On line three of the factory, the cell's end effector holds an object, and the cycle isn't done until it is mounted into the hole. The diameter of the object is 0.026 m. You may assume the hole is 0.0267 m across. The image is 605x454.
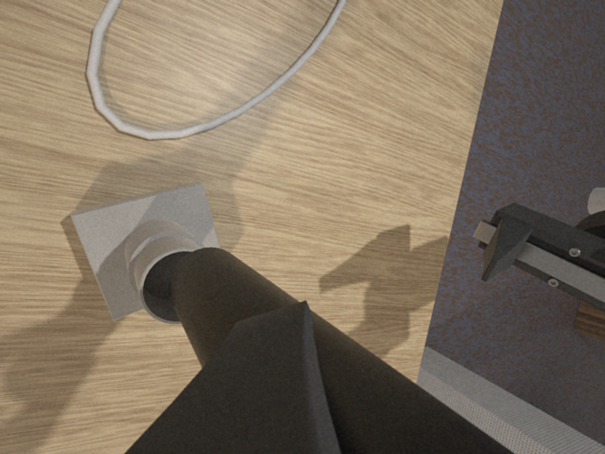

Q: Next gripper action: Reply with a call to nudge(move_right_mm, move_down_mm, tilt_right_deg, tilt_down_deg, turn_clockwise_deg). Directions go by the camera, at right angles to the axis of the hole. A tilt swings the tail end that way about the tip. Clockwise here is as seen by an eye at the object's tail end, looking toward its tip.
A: nudge(-6.6, 3.4, 0, 0, 0)
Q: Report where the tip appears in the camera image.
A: x=208, y=283
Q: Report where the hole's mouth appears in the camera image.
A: x=182, y=286
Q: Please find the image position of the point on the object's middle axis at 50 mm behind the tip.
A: x=267, y=353
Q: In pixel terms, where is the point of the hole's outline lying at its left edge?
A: x=142, y=293
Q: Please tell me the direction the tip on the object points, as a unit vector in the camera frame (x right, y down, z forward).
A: [-0.50, -0.15, 0.85]
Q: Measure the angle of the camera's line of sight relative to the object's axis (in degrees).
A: 23.3 degrees
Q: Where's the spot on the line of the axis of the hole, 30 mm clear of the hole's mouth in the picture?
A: x=202, y=318
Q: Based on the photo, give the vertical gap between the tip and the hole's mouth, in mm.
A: 11.0 mm
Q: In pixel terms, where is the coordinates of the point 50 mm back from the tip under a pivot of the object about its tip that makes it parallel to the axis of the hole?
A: x=267, y=353
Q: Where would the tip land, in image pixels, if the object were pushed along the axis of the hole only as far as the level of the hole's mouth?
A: x=200, y=275
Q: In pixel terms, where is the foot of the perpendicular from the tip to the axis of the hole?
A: x=189, y=296
